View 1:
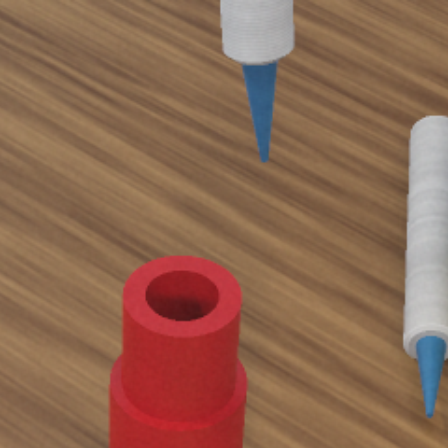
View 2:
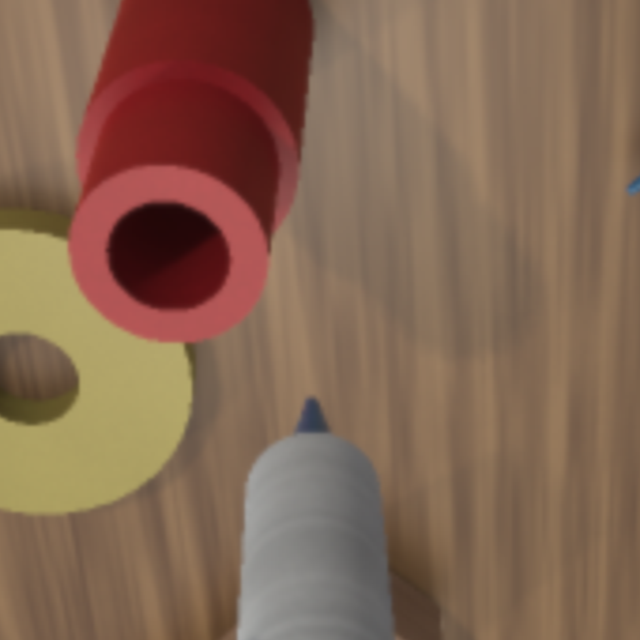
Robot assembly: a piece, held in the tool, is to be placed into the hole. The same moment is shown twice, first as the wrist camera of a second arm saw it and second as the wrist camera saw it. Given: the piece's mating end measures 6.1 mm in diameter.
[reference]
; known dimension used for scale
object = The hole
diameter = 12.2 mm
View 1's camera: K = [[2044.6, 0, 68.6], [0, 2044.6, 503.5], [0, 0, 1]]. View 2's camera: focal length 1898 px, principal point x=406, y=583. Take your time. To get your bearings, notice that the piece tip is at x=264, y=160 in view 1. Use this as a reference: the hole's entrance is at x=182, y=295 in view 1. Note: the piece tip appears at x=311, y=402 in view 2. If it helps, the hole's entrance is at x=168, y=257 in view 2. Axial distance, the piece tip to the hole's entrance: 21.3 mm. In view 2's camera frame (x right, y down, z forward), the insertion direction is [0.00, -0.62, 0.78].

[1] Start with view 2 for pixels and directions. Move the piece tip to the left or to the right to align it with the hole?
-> Left

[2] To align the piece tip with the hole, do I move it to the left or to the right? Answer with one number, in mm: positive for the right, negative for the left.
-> -15.1

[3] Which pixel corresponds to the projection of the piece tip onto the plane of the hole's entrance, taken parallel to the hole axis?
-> x=321, y=285

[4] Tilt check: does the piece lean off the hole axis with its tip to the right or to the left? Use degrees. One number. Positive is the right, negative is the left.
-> -1

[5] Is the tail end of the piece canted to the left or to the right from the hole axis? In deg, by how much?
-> 1° right

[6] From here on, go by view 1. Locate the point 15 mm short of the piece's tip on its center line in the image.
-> x=260, y=74

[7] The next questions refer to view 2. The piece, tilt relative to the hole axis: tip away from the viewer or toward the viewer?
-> Away

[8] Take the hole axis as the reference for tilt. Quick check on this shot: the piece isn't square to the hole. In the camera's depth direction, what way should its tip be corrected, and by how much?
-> Toward the camera, 11°

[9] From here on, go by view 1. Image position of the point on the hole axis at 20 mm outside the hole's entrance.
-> x=186, y=201

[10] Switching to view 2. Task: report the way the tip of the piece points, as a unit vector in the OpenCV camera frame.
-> [-0.05, -0.46, 0.89]

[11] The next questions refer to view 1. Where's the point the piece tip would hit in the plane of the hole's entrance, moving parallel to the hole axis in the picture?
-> x=256, y=260

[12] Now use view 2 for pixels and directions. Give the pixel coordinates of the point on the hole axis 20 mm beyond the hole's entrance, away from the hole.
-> x=145, y=365
